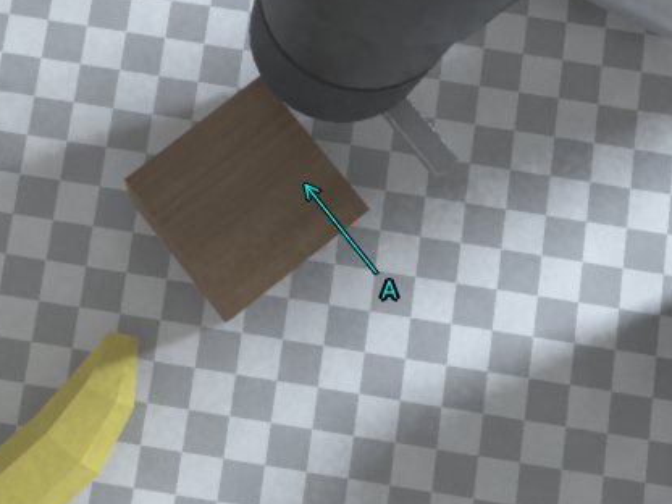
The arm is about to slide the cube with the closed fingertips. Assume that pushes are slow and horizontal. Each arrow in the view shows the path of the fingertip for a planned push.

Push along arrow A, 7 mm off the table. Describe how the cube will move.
It slides, and turns counterclockwise by about 30° (seen from above).
